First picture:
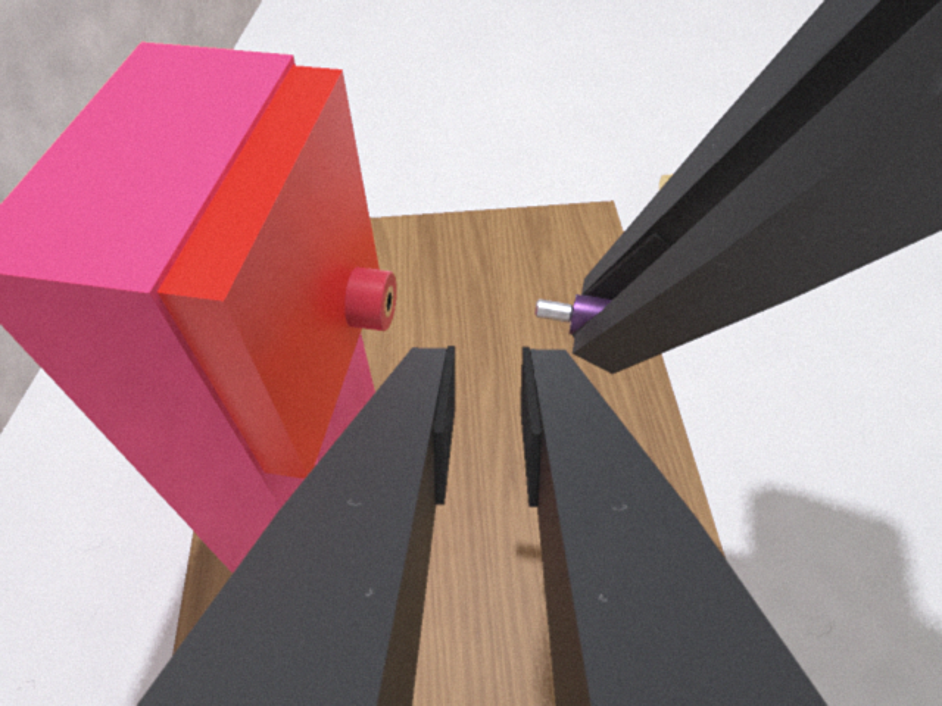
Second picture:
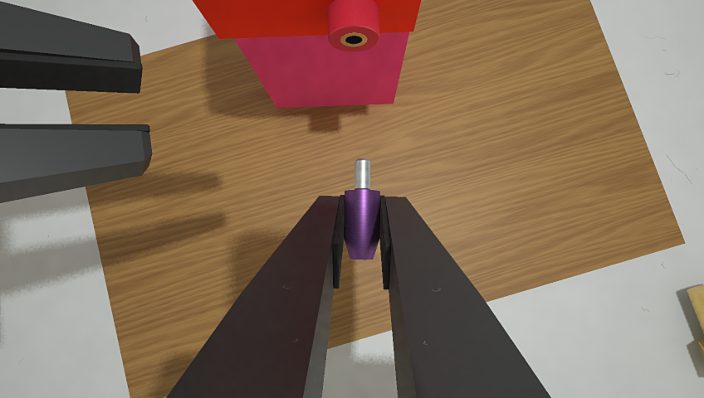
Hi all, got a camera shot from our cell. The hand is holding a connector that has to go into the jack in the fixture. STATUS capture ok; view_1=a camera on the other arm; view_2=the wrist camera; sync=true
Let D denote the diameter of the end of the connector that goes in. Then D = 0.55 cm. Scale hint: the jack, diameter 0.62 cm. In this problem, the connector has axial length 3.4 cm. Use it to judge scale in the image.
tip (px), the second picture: [362, 159]
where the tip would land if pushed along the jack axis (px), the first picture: [389, 289]
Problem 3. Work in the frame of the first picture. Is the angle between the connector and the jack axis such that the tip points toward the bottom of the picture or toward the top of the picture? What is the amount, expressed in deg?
3° up
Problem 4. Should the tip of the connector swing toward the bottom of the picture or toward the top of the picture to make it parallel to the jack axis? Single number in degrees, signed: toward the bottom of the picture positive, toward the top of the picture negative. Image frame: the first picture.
3
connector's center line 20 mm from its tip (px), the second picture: [362, 218]
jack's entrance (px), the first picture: [389, 301]
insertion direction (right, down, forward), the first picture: [-0.98, -0.13, 0.12]
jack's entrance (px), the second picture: [353, 39]
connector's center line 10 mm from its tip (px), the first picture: [569, 313]
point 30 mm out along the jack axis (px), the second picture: [356, 120]
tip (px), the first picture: [535, 307]
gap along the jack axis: 45 mm
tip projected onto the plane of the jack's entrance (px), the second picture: [359, 35]
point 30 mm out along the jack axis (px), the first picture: [485, 313]
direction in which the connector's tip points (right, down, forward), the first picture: [-0.98, -0.18, 0.11]
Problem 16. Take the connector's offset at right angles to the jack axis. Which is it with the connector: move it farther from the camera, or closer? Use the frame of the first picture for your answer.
Move it farther from the camera, 1 mm.
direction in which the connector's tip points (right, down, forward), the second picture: [0.01, -1.00, 0.08]
